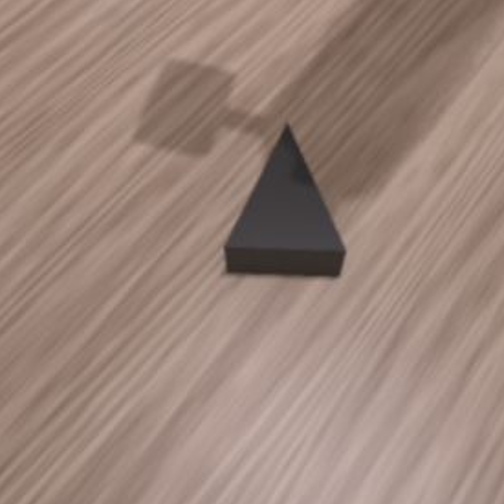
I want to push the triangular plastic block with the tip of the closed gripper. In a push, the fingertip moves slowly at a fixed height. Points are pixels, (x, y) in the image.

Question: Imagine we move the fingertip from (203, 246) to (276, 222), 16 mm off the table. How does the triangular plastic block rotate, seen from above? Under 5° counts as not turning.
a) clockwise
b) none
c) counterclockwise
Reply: c
